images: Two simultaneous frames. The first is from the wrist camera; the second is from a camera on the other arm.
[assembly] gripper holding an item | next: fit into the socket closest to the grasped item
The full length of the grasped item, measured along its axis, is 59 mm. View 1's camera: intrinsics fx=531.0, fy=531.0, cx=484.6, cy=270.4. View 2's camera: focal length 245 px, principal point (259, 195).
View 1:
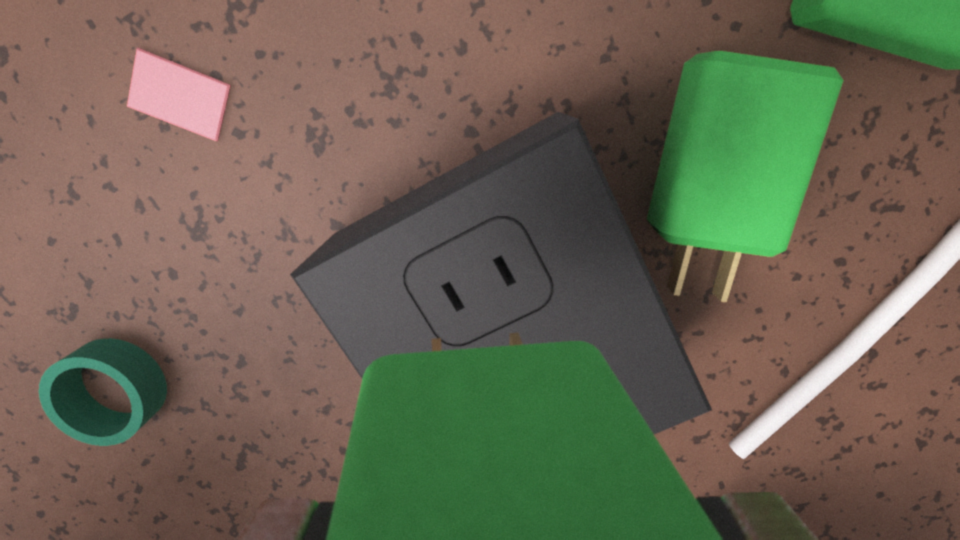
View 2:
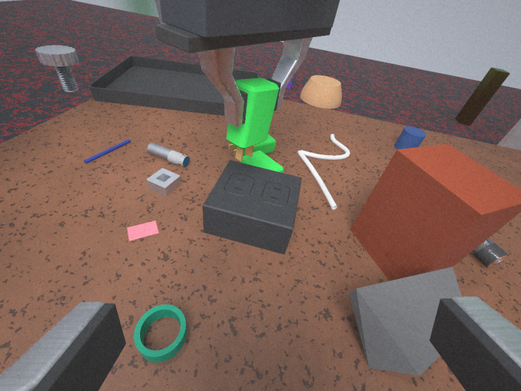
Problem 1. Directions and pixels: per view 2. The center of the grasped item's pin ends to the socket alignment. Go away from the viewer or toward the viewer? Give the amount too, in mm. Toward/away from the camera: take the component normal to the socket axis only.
away, 0.4 mm
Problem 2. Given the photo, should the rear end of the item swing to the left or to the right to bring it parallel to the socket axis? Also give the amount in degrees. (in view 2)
left, 4 degrees
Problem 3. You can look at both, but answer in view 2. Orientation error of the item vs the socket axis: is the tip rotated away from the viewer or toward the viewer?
toward
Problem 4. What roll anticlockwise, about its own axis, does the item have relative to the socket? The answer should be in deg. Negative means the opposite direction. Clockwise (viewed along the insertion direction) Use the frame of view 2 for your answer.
-26
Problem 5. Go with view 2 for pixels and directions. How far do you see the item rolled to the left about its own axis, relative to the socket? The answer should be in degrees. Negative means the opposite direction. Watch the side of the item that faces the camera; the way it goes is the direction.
26
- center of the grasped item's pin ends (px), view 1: (475, 351)
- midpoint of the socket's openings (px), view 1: (478, 284)
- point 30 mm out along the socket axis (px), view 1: (473, 348)
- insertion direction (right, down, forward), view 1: [0.01, -0.33, 0.94]
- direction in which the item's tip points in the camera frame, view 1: [-0.10, -0.33, 0.94]
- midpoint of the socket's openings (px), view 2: (239, 184)
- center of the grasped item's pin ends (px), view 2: (243, 157)
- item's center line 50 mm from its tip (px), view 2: (255, 96)
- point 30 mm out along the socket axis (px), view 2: (242, 156)
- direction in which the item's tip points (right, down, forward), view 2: [-0.20, 0.77, 0.60]
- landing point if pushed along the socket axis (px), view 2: (240, 184)
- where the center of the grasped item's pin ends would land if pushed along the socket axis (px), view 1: (479, 288)
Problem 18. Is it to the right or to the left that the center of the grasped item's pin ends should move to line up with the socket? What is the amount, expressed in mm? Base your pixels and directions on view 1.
left, 0.4 mm
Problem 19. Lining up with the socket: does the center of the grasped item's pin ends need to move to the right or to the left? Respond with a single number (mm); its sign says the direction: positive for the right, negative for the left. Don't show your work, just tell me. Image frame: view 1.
-0.4
